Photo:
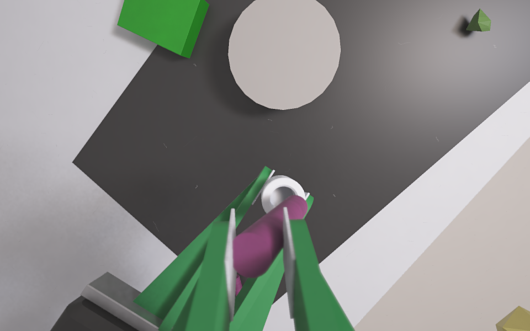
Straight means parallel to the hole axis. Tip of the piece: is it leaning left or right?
Right.
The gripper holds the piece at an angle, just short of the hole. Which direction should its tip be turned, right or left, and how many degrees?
Left, 17 degrees
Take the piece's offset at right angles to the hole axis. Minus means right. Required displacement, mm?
4.7 mm
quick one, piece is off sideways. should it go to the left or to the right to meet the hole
to the left
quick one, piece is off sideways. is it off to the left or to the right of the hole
to the right
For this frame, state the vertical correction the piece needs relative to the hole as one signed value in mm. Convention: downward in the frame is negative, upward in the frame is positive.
+2.2 mm
